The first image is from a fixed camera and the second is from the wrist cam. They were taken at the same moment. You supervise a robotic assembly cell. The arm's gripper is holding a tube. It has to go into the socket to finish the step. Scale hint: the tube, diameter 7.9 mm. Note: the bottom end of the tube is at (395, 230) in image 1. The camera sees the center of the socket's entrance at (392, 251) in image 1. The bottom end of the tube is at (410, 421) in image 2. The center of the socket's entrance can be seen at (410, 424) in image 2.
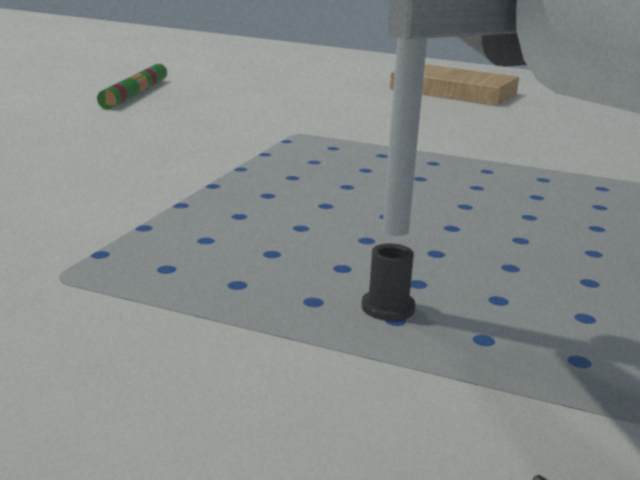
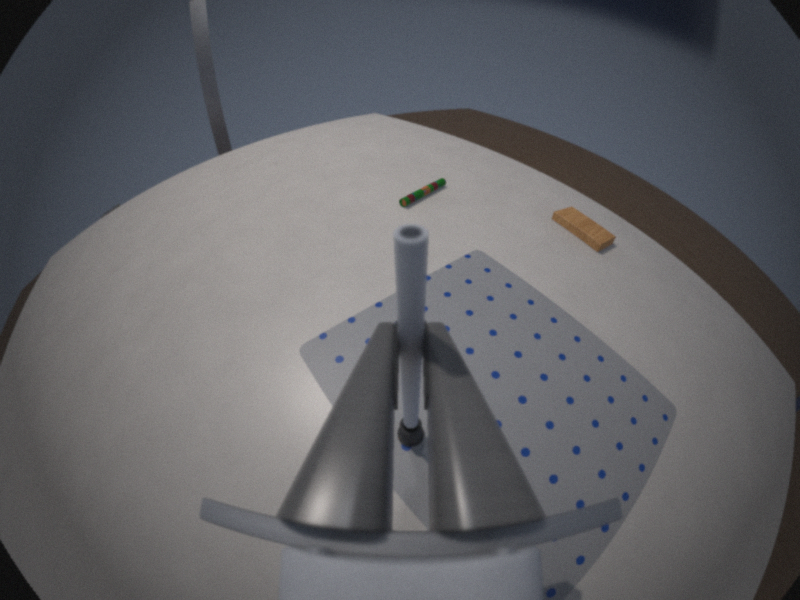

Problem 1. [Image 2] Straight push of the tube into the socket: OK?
Yes. It's lined up and straight, so push it straight in.

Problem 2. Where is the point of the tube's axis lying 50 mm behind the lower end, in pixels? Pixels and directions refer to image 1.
(410, 59)

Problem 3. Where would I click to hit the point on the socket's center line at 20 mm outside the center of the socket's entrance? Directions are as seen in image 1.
(398, 188)

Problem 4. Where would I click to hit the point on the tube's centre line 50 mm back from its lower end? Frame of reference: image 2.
(410, 379)

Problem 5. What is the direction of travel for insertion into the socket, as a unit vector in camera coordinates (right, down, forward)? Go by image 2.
[0.00, 0.67, 0.74]

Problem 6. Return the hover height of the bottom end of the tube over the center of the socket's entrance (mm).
7.0 mm

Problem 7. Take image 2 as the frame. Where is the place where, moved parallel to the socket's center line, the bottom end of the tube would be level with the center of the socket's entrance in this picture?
(410, 425)

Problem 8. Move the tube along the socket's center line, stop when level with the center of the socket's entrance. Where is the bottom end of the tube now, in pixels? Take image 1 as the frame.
(393, 252)
